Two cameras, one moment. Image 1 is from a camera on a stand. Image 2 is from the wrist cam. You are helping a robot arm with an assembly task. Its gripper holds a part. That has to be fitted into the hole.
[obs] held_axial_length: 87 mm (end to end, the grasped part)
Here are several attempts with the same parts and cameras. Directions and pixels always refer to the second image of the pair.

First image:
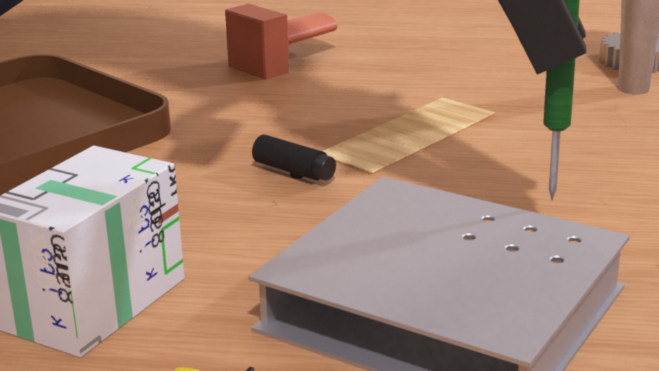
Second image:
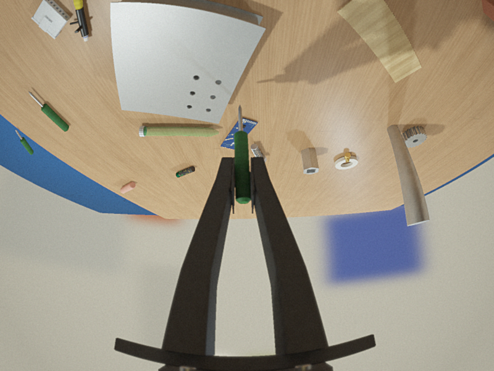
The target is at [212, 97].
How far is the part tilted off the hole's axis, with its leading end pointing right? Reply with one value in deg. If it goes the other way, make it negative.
-2
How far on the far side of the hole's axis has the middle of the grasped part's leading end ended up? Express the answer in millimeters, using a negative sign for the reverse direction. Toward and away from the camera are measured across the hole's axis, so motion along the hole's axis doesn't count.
5.3
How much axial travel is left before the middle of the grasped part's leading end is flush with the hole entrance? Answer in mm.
2.1 mm

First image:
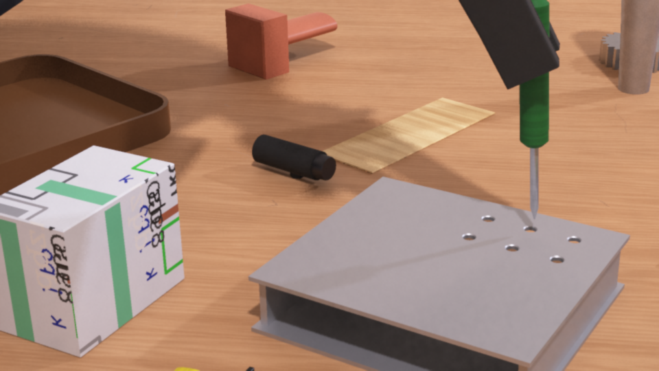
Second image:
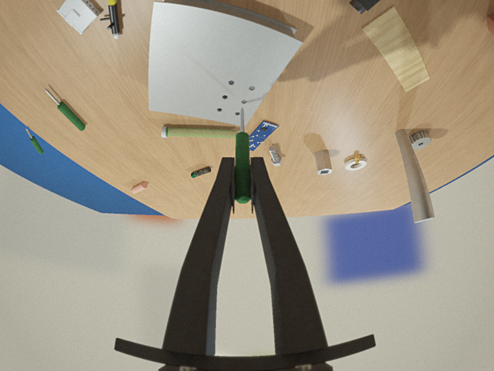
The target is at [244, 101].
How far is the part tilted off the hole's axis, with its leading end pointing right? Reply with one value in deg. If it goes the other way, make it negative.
0
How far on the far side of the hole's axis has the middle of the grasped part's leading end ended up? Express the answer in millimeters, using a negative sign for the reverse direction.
1.2
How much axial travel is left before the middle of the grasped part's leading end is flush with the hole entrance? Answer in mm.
5.3 mm

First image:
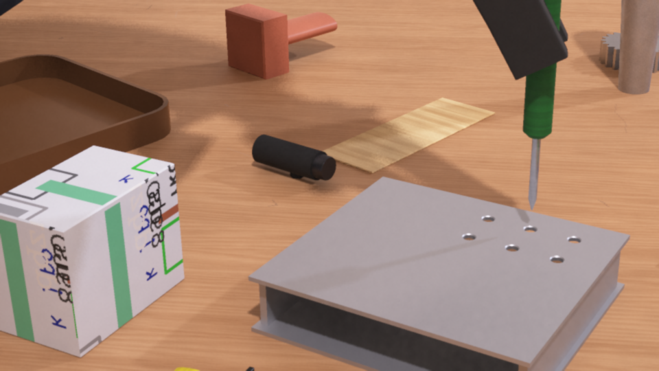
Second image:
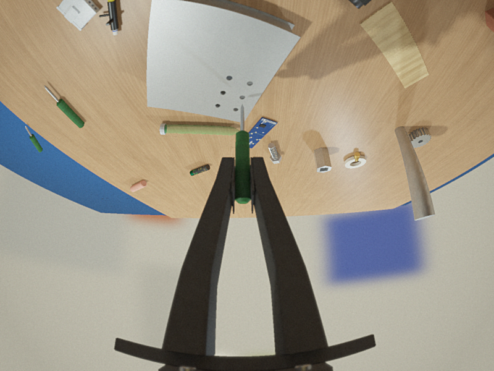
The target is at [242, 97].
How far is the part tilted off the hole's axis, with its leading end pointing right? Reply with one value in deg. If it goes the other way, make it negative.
0
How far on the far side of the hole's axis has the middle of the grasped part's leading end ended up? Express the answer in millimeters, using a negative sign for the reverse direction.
0.0
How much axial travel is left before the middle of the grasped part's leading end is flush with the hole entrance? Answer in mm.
8.2 mm

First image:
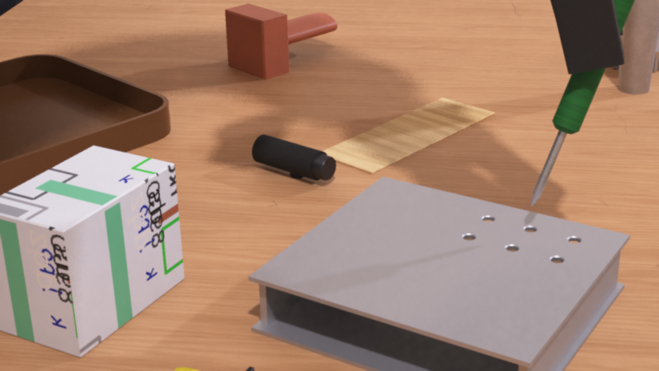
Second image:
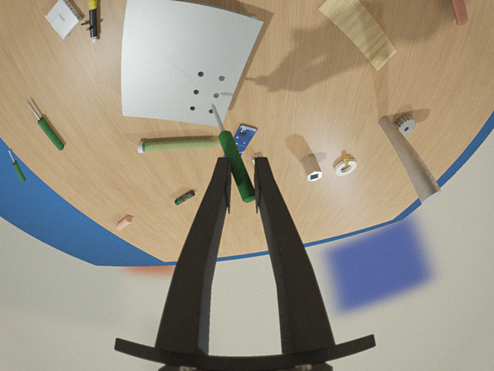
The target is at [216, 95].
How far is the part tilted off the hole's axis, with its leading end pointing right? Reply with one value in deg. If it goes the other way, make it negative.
-15
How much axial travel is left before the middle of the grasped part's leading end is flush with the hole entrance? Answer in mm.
11.8 mm
